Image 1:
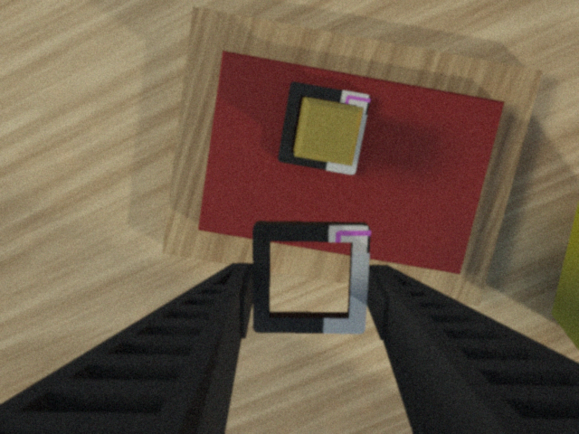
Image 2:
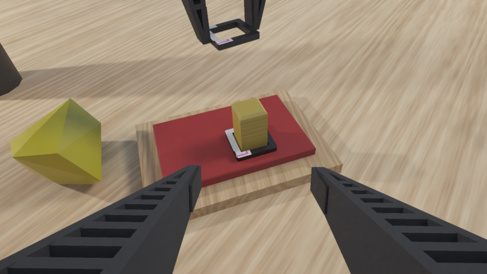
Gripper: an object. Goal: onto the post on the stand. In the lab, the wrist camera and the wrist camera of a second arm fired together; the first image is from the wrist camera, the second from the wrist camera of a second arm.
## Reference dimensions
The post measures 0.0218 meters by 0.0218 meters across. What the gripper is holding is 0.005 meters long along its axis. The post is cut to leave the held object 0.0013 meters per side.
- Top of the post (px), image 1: (329, 132)
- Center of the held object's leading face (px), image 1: (309, 275)
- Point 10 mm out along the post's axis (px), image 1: (331, 133)
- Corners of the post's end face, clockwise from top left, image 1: (309, 103), (358, 112), (348, 160), (301, 152)
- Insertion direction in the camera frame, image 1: [0.00, -0.21, 0.98]
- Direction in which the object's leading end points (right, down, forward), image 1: [0.00, -0.24, 0.97]
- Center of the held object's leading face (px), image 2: (229, 36)
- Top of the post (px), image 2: (249, 106)
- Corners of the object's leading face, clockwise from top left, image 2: (200, 34), (239, 23), (260, 38), (218, 51)
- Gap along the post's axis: 37.1 mm
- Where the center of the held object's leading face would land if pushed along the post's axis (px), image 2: (233, 77)
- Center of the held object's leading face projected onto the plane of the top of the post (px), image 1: (306, 243)
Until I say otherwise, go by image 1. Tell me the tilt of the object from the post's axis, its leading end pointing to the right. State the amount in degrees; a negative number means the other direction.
0
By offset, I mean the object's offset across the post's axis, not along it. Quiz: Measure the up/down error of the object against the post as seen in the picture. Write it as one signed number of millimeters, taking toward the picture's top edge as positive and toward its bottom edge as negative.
-42.1 mm
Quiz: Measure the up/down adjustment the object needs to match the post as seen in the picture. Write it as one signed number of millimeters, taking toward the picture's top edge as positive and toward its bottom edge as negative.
+42.1 mm
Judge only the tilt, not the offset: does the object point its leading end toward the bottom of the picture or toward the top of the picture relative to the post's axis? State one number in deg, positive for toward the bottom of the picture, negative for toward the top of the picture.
-2
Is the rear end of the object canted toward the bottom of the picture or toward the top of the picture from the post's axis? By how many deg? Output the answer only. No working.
Down, 2°
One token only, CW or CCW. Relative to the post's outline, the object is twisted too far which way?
CCW
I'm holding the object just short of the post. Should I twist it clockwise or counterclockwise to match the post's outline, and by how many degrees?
Clockwise, 9 degrees.
